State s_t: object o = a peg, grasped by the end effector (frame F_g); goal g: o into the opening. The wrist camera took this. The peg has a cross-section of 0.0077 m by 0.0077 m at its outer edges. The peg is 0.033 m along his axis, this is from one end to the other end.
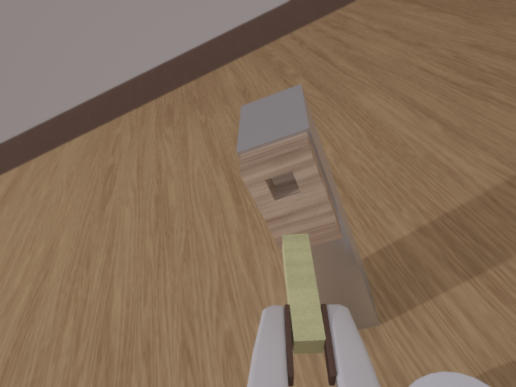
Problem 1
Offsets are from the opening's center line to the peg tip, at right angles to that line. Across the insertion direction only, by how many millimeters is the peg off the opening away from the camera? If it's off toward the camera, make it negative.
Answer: +12.3 mm

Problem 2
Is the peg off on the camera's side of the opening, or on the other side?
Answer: the other side

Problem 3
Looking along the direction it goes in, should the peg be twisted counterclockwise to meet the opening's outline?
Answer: Yes.

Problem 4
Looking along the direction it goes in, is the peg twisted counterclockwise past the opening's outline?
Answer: No.

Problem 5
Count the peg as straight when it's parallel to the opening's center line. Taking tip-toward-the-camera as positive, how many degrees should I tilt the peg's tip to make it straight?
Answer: -6 degrees

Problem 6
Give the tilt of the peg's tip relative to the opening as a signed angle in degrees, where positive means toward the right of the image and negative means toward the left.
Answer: -2°

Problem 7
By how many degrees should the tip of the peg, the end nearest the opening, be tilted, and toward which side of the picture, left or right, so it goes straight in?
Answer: 2° to the right

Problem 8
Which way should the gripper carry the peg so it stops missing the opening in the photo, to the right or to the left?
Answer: It should carry it to the left.

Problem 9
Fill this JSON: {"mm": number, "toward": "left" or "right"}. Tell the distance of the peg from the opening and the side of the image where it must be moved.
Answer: {"mm": 2.2, "toward": "left"}
